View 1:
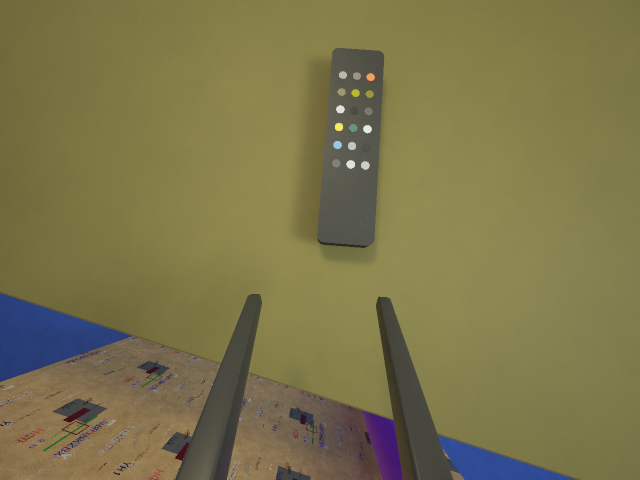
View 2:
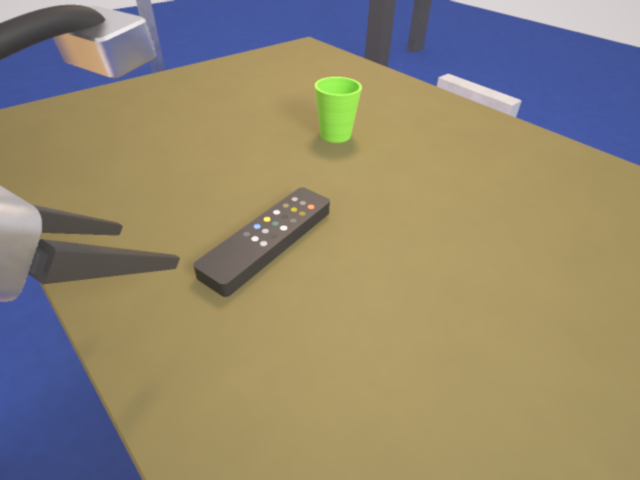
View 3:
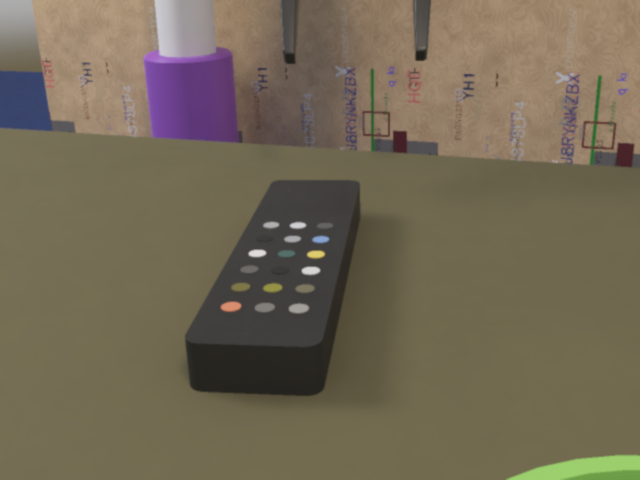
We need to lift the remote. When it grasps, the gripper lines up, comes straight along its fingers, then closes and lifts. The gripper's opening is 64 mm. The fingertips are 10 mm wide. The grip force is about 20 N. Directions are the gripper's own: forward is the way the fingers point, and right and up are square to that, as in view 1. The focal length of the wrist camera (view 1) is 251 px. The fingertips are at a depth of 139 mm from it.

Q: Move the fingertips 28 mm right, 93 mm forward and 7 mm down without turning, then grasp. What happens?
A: It's held firmly, and lifts cleanly.

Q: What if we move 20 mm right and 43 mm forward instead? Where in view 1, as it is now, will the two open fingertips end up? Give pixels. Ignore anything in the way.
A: [302, 244] and [396, 246]

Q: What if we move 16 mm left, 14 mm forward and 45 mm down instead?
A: [252, 317] and [341, 319]

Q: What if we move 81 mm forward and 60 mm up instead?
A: [271, 133] and [373, 135]

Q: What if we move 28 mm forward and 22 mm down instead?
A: [273, 281] and [365, 283]

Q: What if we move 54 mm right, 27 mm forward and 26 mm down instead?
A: [350, 289] and [442, 291]

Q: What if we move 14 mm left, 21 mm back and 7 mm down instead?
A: [227, 340] and [352, 342]

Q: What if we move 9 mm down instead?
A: [263, 307] and [374, 310]

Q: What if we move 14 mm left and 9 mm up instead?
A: [231, 287] and [352, 290]
